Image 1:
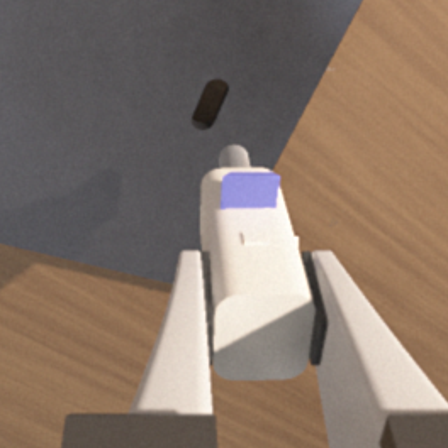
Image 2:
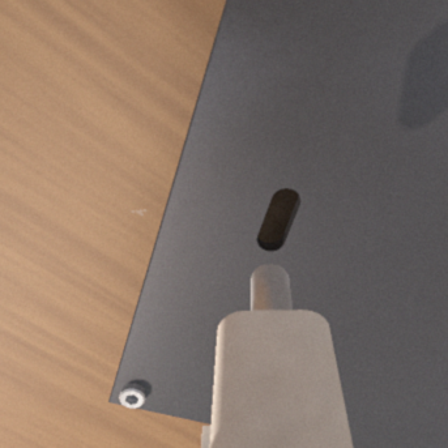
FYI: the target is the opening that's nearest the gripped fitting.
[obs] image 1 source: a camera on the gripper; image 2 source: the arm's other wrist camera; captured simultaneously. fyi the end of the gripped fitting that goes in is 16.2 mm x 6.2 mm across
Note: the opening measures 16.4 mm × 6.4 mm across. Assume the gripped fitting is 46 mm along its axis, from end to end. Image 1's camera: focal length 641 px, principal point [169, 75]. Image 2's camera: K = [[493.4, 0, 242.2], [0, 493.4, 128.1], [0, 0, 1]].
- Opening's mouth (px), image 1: [209, 105]
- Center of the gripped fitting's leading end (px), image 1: [232, 173]
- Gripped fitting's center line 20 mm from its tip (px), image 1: [242, 232]
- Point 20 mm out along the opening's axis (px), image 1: [214, 150]
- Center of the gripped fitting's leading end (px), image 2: [269, 300]
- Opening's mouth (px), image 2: [278, 220]
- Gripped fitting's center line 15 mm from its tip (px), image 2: [274, 379]
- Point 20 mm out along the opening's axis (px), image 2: [286, 279]
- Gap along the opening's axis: 0.0270 m
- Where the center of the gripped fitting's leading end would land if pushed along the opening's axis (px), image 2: [262, 215]
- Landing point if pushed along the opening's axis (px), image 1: [222, 109]
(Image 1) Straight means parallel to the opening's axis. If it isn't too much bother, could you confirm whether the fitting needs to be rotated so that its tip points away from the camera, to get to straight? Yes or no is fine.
No
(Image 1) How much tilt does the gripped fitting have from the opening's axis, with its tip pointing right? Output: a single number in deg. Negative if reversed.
-1.3
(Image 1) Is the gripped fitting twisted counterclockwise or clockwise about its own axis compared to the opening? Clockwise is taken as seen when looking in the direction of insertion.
Counterclockwise
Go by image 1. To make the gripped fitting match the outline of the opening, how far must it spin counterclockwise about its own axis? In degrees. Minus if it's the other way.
-18.8
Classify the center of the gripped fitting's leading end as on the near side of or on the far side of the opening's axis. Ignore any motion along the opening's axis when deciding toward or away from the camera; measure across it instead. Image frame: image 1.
Far side
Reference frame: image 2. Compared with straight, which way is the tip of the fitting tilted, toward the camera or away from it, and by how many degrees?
Toward the camera, 3.3°
